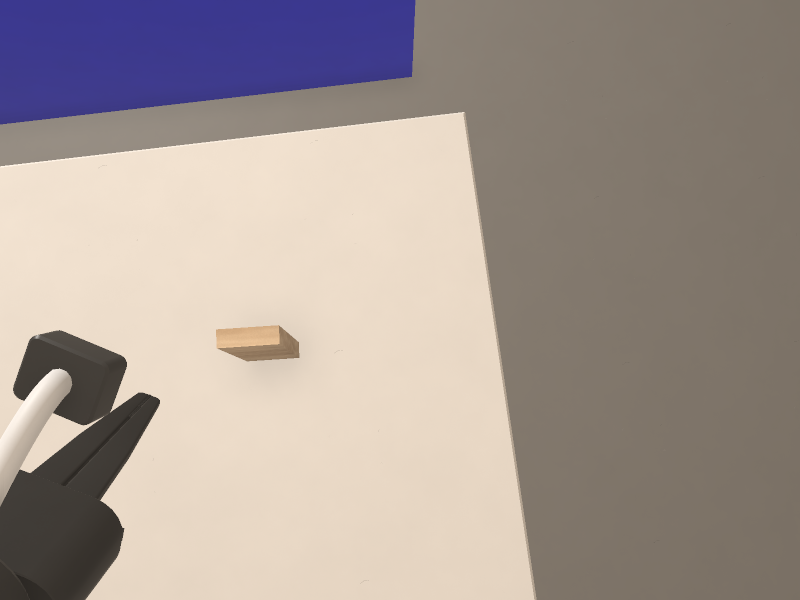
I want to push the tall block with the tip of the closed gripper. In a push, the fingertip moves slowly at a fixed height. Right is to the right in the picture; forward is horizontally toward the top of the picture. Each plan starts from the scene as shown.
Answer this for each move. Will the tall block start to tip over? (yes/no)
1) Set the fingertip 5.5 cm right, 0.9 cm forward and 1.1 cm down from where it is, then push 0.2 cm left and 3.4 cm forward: yes
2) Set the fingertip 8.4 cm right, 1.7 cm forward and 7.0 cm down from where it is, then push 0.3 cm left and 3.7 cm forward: no
